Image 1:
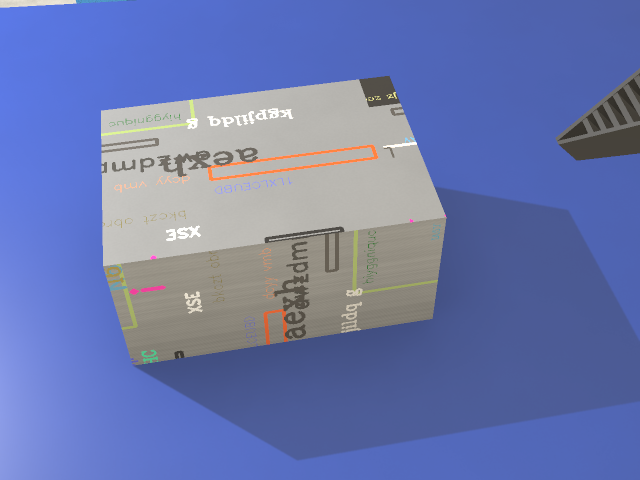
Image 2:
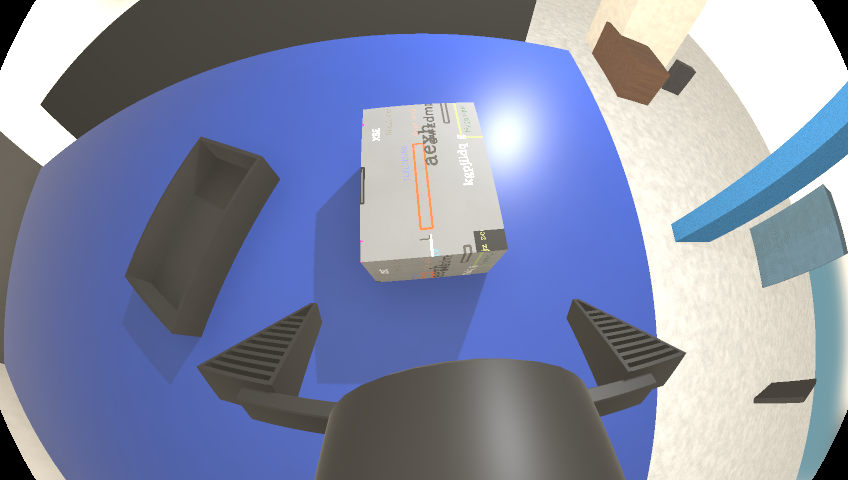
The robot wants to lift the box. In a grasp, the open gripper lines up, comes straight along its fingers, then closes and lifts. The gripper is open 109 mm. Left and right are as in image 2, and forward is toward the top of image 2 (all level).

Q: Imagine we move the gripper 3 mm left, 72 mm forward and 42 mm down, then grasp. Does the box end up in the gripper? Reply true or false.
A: true

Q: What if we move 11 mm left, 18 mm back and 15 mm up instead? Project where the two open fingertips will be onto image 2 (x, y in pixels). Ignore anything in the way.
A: (278, 354) and (566, 353)

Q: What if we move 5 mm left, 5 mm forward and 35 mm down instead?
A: (334, 309) and (532, 307)

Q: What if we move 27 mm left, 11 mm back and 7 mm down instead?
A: (272, 332) and (510, 338)

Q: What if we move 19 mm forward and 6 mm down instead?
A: (327, 273) and (559, 270)
